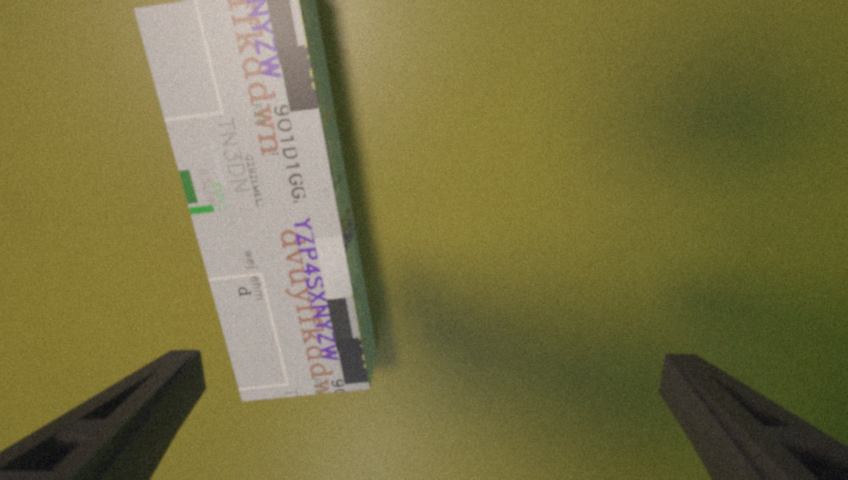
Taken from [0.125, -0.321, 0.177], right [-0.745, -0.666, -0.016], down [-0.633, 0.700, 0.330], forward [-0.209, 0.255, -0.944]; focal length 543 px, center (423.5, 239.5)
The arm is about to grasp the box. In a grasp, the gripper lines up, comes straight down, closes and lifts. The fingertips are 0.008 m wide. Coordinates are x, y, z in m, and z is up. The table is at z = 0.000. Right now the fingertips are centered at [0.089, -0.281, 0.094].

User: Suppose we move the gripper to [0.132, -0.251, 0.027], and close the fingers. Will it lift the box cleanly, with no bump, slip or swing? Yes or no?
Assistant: No

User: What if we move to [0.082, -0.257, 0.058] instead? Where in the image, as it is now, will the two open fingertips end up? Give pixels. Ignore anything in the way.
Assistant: [228, 369] and [547, 371]

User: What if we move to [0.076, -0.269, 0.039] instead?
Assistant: [296, 318] and [582, 320]

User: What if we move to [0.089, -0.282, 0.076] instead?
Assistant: [240, 319] and [630, 321]

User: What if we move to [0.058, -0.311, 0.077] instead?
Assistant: [445, 318] and [845, 321]
